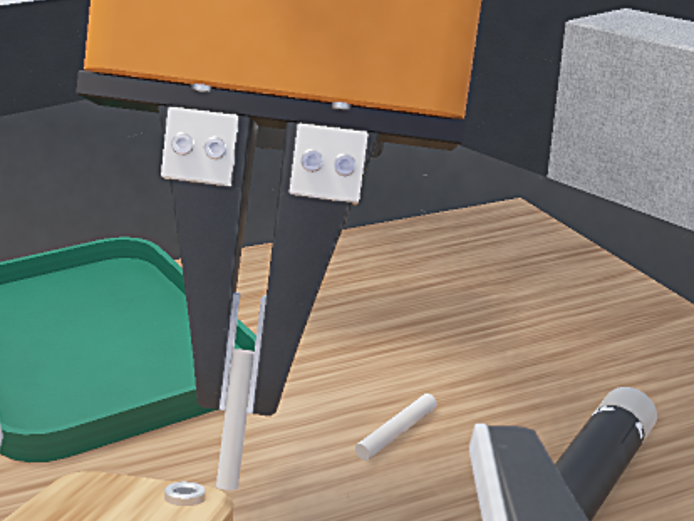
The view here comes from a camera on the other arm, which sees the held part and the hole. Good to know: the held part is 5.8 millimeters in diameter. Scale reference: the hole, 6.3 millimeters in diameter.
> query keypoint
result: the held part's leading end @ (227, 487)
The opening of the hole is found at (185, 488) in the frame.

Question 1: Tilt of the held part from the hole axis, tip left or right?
Left
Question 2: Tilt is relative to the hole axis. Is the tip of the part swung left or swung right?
It's swung left.
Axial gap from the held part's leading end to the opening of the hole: 0.0011 m
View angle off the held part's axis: 75 degrees
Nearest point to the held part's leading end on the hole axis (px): (185, 484)
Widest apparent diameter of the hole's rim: 24 px
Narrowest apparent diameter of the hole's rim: 9 px
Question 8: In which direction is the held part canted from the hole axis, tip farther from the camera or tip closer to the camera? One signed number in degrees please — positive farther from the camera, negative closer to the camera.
-6
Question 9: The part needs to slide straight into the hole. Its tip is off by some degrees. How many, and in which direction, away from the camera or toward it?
6 degrees, toward the camera.
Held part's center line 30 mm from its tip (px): (240, 375)
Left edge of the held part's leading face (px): (216, 485)
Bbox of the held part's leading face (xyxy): [216, 483, 238, 490]
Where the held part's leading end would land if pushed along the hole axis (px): (227, 491)
